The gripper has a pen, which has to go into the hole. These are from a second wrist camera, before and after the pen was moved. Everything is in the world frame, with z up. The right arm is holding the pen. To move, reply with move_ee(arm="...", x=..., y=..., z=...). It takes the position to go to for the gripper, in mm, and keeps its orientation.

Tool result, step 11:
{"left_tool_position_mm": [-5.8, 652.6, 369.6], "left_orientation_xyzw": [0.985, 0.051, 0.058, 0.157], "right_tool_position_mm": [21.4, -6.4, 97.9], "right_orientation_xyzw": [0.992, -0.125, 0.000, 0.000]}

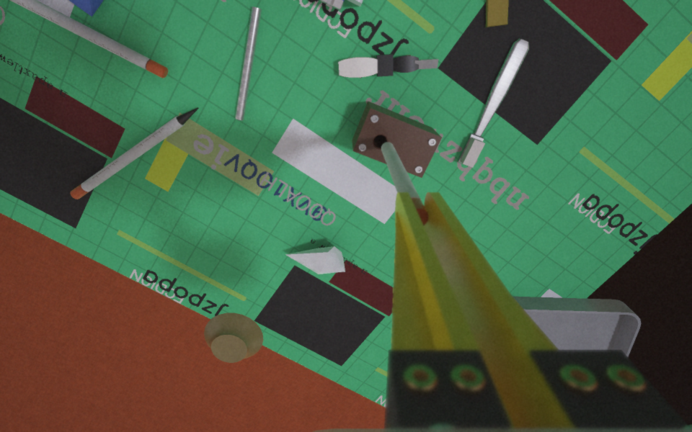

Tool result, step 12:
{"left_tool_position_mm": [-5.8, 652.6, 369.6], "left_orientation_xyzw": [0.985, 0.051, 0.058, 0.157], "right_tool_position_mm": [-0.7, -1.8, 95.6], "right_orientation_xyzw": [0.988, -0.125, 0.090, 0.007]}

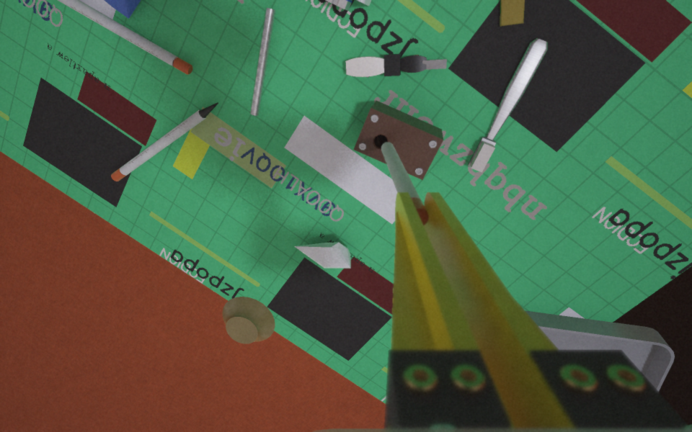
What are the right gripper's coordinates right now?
[-0.7, -1.8, 95.6]
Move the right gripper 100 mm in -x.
move_ee(arm="right", x=-100.7, y=-1.8, z=95.6)
